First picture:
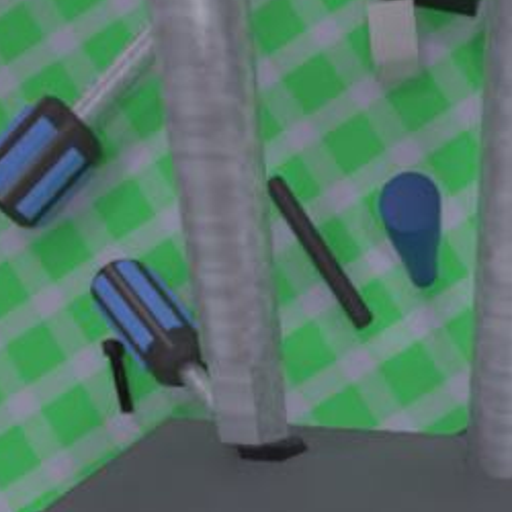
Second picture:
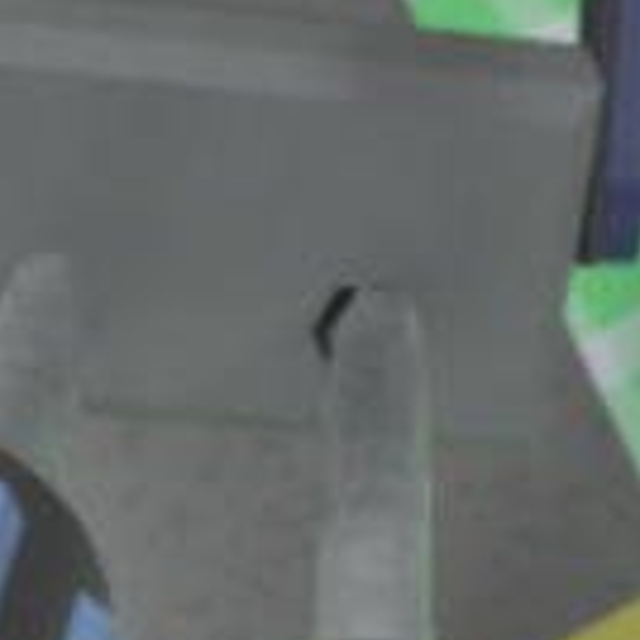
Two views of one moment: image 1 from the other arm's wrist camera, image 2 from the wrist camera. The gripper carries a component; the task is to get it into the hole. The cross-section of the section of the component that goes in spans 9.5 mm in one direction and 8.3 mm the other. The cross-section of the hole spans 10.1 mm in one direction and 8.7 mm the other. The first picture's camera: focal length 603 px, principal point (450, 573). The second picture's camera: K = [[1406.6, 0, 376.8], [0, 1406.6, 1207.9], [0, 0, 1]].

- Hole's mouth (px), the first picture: (272, 447)
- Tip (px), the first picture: (253, 438)
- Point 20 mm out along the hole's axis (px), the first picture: (248, 283)
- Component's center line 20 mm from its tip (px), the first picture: (232, 267)
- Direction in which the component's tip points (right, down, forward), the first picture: [-0.04, 0.87, 0.49]
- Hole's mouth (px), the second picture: (359, 336)
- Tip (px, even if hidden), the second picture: (379, 333)
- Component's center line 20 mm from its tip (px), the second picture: (377, 438)
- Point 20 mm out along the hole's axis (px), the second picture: (357, 420)
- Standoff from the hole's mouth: 1.5 mm
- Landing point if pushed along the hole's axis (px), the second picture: (379, 327)
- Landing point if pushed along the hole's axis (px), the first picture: (255, 449)

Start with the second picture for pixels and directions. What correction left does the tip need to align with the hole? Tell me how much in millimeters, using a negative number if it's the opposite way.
+2.0

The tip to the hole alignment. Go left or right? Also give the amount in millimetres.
2.0 mm left

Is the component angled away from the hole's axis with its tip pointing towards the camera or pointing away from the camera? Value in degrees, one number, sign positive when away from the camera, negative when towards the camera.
-5.3

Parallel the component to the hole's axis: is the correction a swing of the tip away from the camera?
Yes

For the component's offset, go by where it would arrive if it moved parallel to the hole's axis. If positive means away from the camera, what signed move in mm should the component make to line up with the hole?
+0.9 mm

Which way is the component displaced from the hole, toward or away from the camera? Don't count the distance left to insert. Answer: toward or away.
toward

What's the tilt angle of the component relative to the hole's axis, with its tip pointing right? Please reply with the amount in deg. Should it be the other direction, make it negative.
+0.4

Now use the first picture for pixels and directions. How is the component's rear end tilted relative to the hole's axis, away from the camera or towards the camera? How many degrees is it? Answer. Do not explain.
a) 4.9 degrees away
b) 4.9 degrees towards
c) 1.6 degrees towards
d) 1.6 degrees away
a

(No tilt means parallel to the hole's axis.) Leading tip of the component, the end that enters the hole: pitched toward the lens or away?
Toward the lens
